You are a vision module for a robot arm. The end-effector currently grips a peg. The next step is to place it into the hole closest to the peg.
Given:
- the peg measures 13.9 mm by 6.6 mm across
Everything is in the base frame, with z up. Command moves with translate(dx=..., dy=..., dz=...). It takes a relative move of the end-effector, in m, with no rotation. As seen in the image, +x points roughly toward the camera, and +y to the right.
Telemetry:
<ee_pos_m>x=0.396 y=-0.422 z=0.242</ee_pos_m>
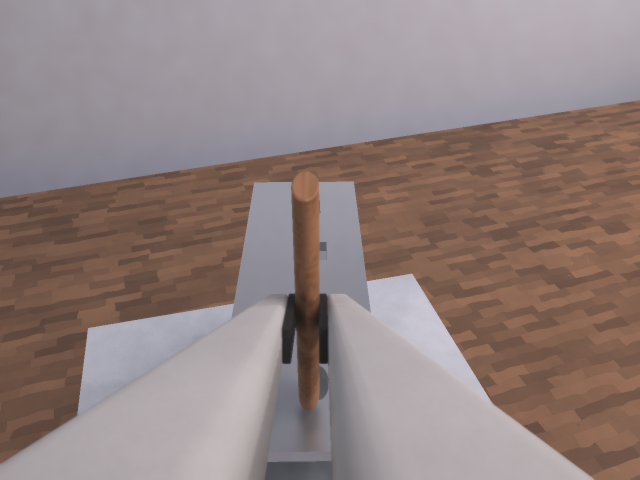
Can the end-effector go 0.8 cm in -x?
translate(dx=-0.008, dy=0.000, dz=0.000)

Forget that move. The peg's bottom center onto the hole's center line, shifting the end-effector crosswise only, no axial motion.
translate(dx=-0.009, dy=0.001, dz=0.000)
